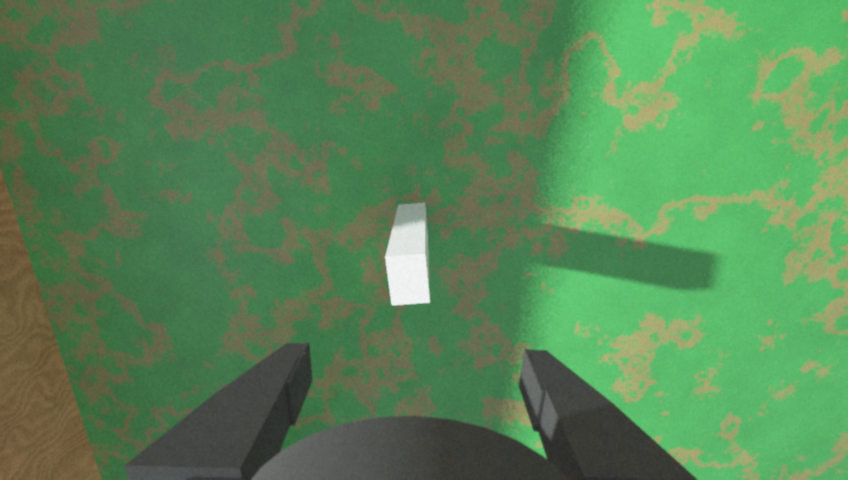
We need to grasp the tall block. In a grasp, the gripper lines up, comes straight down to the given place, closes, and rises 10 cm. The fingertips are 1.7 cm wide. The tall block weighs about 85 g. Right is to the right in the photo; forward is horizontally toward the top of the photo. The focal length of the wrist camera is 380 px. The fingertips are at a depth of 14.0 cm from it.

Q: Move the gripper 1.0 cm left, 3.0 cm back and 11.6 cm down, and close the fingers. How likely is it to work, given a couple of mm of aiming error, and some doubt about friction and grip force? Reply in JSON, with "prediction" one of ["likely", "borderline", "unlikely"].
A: {"prediction": "likely"}

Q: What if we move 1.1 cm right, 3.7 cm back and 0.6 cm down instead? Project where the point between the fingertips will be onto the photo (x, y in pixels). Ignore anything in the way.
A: (443, 427)

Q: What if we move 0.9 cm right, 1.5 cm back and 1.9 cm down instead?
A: (437, 364)

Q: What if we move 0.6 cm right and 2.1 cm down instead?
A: (431, 331)

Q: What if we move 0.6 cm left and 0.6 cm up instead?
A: (397, 376)

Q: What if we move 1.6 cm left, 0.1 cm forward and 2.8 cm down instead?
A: (381, 321)

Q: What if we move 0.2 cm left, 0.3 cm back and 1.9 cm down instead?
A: (413, 341)

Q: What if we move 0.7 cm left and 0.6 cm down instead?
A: (399, 354)

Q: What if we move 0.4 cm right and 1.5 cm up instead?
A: (427, 393)
